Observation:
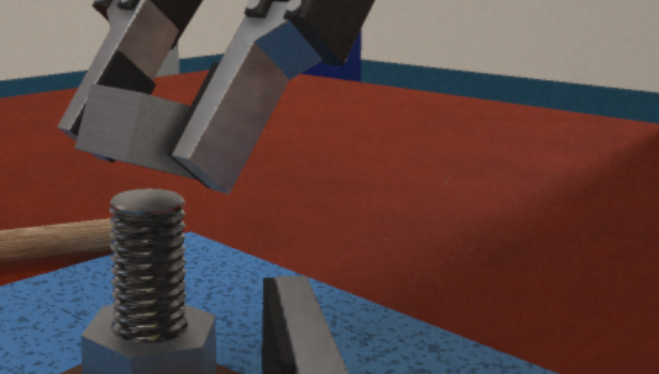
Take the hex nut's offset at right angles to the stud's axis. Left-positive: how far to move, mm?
-1.1 mm
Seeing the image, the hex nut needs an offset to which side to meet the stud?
The right
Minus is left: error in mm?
-1.1 mm
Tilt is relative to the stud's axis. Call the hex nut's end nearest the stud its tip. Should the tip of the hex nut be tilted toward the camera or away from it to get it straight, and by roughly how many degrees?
Away from the camera, 13.6°
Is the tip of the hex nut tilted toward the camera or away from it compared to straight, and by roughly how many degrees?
Toward the camera, 13.6°
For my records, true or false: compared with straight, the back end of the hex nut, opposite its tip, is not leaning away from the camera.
False
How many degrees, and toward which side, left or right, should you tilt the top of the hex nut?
15.3 degrees, left
